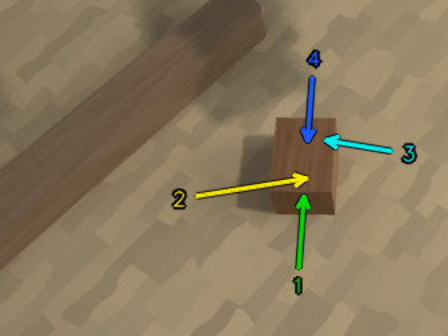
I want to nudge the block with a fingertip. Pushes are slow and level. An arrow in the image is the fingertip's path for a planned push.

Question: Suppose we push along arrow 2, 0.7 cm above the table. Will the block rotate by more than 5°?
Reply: Yes.
